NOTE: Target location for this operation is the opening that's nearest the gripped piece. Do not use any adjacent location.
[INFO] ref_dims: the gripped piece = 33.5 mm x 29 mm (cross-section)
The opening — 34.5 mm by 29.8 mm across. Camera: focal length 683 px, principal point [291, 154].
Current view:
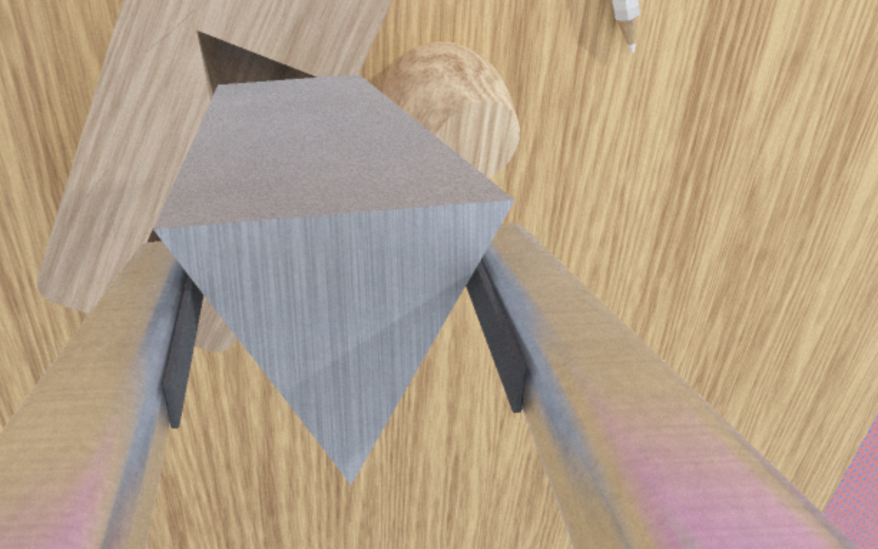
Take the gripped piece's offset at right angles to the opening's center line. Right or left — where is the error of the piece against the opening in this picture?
Right
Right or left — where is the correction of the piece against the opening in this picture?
Left
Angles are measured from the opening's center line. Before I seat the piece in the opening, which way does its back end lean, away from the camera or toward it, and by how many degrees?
Toward the camera, by 10 degrees.
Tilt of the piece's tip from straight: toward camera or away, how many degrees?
Away, 10°
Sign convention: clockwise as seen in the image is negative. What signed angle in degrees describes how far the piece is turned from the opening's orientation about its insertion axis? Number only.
26
